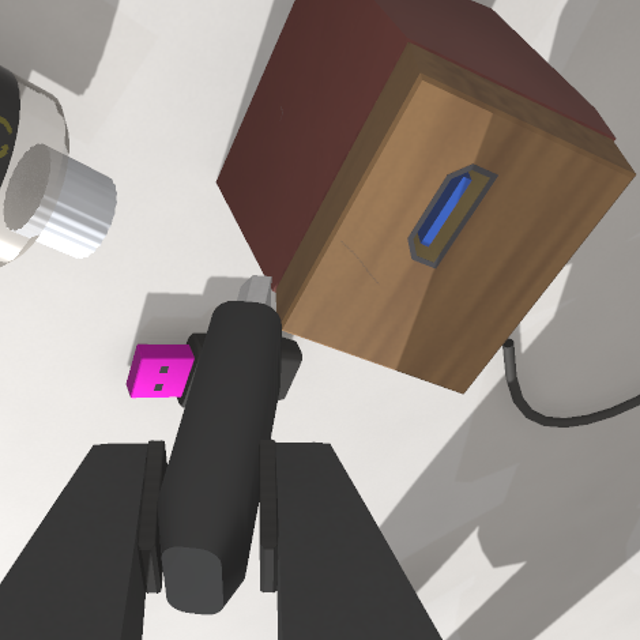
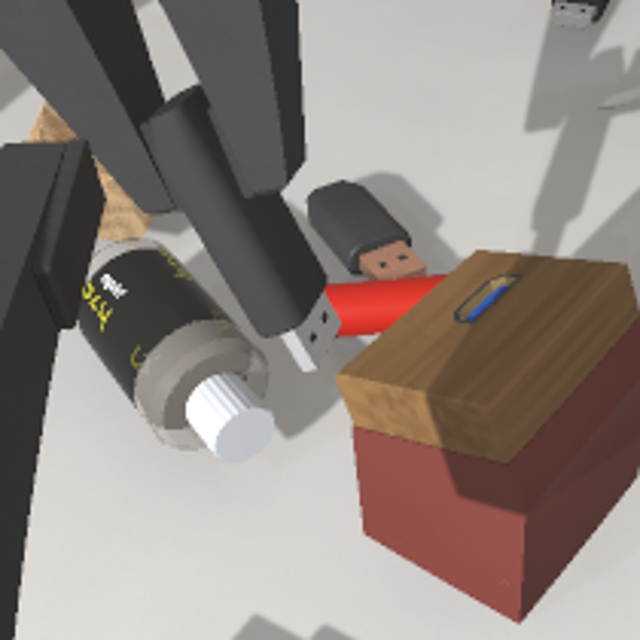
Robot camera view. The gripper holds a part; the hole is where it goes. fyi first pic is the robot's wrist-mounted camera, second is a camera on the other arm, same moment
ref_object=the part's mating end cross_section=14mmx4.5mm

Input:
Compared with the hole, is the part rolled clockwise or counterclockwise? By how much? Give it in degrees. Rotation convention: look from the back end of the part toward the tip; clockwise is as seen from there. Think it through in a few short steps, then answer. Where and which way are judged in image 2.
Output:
Across its tip, its midline runs from x=309, y=352 to x=330, y=346
Matched to the hole, that would run from x=312, y=349 to x=327, y=349
So it's rolled about 24° counterclockwise
Final answer: Counterclockwise, 24°
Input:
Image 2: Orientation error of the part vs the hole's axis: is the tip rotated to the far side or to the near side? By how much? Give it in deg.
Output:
Near side, 4°
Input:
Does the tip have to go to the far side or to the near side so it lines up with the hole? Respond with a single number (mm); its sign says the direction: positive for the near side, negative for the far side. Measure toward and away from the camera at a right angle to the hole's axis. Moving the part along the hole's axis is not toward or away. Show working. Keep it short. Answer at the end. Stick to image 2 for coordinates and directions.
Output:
Image 2: tip at x=319, y=349, hole at x=485, y=297
Image 1: tip at x=256, y=314, hole at x=446, y=215
Let g be the gap along the axis, d the offset away from image 2's camera, and s the offset to the right in image 2
s ≈ -30.5 mm
In image 2 it looks 0.1 mm out along the axis: 0.88 g + 0.47 d + 0.04 s = 0.1
In image 1 it looks 3.1 mm out along the axis: 0.52 g - 0.85 d - 0.02 s = 3.1
Solving: g = 2.3 mm, d = -1.5 mm
Final answer: -1.5
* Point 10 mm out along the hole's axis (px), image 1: x=459, y=253
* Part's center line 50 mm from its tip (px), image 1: x=193, y=579
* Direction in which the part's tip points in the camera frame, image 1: [0.14, -0.70, 0.70]
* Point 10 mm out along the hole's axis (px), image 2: x=469, y=249
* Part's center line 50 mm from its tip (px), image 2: x=176, y=102
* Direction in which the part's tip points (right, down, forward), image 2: [0.43, 0.85, 0.31]
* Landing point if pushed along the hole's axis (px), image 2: x=324, y=360
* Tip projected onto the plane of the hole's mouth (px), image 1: x=256, y=305
